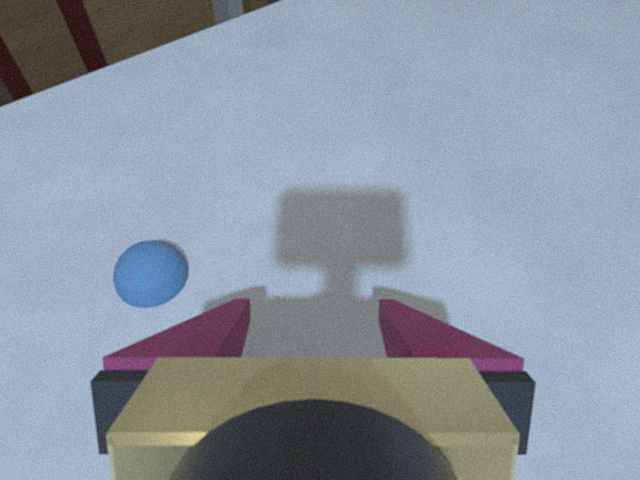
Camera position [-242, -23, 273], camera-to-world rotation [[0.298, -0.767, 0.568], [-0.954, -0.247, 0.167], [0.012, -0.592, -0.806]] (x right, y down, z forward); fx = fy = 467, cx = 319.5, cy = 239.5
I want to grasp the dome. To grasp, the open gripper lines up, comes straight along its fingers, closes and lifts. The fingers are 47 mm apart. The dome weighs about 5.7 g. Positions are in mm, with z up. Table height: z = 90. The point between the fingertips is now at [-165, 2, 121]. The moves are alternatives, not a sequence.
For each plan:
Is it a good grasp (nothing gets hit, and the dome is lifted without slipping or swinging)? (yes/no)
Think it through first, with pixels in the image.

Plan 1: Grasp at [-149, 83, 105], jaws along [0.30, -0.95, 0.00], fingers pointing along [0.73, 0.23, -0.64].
Open fingertips: [97, 244] and [203, 245]
Their height above the table: 15 mm
Way in: clear.
The fingers overlap it by 8 mm from their tips.
They meet a corner or a slope.
That's too steep for friction to hold.
Answer: no

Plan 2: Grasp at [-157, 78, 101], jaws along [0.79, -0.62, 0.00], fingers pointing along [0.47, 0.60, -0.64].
Open fingertips: [101, 295] and [203, 244]
Their height above the table: 11 mm
Way in: clear.
The fingers overlap it by 6 mm from their tips.
They meet a corner or a slope.
That's too steep for friction to hold.
Answer: no
